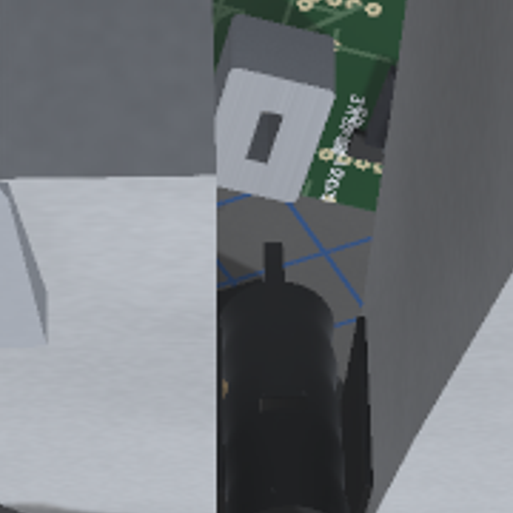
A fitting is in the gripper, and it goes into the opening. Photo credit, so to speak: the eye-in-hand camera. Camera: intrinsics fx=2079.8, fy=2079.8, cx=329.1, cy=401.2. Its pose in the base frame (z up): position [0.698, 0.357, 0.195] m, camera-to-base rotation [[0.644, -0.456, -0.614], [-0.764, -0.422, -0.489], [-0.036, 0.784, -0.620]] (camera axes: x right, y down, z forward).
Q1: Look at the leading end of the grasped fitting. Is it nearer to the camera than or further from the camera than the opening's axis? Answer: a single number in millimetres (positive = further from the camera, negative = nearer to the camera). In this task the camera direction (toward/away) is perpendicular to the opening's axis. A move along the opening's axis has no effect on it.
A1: -4.2
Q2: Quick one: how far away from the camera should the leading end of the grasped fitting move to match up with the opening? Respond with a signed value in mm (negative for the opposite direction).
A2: 4.2
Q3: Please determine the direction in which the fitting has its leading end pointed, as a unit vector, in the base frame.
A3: [-0.14, 0.00, -0.99]
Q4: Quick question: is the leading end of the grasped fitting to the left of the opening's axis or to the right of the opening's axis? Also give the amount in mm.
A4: 1.2 mm right
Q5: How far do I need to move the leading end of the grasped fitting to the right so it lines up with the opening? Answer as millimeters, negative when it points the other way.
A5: -1.2
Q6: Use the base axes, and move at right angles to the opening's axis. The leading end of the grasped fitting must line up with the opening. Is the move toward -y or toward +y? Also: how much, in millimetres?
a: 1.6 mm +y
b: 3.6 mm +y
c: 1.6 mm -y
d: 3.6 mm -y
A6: c
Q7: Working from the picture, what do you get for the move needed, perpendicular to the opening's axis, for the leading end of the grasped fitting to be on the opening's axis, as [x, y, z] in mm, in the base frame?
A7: [-4.0, -1.6, 0.6]
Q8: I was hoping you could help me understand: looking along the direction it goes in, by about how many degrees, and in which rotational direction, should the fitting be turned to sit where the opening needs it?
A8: 15° clockwise
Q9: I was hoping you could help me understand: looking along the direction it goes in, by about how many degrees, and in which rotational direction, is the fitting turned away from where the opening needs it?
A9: 15° counterclockwise
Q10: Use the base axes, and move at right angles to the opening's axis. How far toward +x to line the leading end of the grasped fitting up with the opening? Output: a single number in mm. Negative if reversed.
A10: -4.0
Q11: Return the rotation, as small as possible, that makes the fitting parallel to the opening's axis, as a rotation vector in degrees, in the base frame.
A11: [-3, -1, 0]
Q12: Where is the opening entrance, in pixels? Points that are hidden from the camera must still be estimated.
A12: (264, 137)
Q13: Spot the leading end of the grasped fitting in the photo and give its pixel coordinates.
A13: (272, 265)
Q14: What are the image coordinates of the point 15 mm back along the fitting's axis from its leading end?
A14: (278, 375)
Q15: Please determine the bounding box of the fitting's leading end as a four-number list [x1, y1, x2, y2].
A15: [262, 241, 282, 289]
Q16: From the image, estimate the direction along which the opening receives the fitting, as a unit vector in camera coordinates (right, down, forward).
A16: [0.00, -0.70, 0.71]
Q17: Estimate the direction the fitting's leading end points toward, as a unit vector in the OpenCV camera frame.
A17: [-0.06, -0.71, 0.70]
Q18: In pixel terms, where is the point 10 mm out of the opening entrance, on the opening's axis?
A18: (262, 196)
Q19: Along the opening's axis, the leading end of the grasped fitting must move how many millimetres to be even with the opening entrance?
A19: 25.5 mm
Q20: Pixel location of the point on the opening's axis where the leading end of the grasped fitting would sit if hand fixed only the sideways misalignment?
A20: (258, 297)
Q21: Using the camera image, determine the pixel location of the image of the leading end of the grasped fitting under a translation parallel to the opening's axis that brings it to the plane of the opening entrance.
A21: (277, 105)
